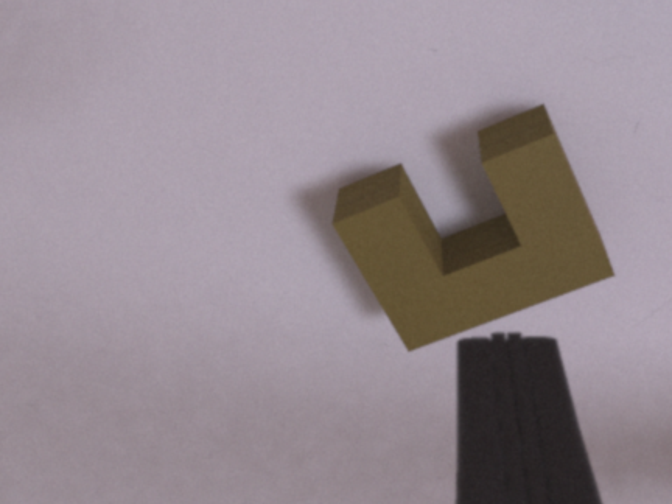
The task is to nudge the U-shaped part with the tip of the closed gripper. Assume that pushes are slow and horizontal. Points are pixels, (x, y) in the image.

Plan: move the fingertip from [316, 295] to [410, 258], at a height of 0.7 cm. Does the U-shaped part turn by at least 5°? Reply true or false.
false
